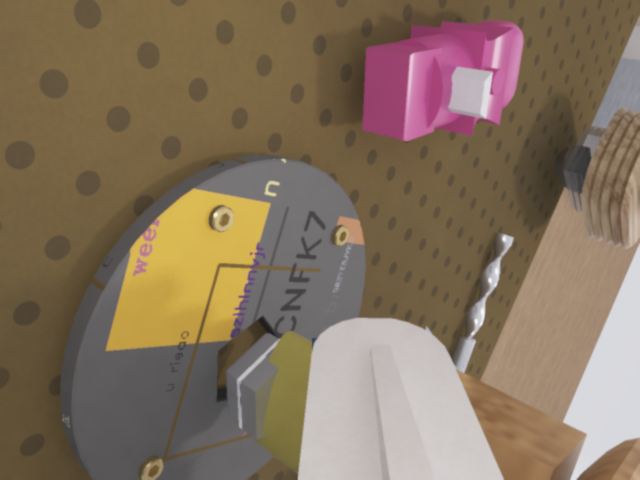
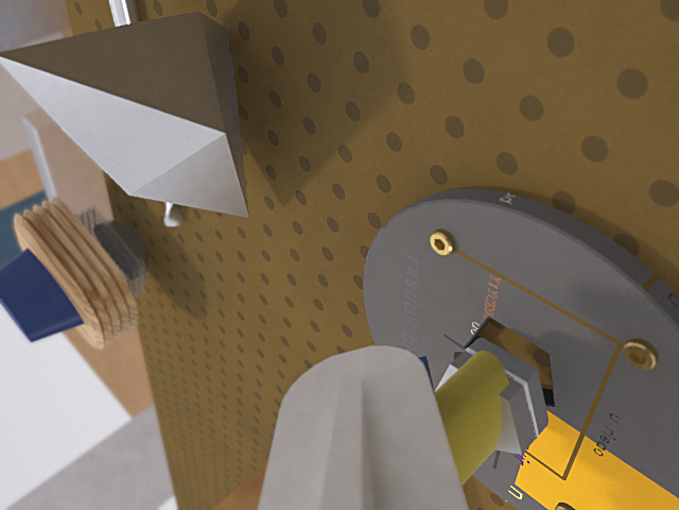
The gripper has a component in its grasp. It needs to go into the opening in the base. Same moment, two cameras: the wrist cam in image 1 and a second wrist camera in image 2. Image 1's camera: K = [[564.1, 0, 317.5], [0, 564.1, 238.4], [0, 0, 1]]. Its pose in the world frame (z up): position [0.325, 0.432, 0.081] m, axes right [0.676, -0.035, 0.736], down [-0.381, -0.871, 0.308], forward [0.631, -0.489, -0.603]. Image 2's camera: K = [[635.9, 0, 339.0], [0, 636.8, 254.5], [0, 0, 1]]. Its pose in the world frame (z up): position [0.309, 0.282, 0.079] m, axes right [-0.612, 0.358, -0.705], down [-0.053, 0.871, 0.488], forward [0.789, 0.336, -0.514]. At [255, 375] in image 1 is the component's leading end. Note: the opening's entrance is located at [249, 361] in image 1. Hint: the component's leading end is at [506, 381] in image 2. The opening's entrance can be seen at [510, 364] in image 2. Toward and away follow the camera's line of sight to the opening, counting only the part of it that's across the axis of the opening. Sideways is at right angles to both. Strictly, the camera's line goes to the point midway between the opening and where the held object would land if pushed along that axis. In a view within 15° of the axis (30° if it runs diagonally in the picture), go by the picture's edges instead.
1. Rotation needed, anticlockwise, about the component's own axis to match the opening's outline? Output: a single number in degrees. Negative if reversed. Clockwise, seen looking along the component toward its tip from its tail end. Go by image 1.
-5
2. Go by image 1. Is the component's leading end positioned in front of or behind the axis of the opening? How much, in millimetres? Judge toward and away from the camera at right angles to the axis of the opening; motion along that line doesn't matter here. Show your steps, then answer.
Image 1: tip at [255, 375], opening at [249, 361]
Image 2: tip at [506, 381], opening at [510, 364]
Let g be the gap along the axis, d the offset away from image 1's camera, and s the offset downward in image 1
s ≈ 1.6 mm
In image 1 it looks 2.7 mm out along the axis: 0.79 g + 0.61 d - 0.01 s = 2.7
In image 2 it looks 1.5 mm across the axis (right is positive): -0.99 d + 0.16 s = 1.5
Solving: g = 4.4 mm, d = -1.3 mm
Final answer: in front, 1.3 mm
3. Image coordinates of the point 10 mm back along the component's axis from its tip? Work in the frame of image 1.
[290, 398]
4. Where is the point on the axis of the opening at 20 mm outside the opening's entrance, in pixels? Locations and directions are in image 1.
[318, 407]
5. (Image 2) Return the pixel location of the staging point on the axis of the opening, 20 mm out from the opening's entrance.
[442, 433]
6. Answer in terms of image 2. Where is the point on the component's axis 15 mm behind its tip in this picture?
[454, 434]
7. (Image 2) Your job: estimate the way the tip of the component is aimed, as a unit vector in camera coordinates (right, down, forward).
[0.71, -0.49, 0.51]
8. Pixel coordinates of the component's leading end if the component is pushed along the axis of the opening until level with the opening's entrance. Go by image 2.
[519, 367]
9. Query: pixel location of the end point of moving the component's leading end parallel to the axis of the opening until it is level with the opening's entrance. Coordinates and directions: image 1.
[241, 366]
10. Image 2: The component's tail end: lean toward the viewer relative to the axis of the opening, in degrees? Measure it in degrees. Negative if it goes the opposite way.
-1
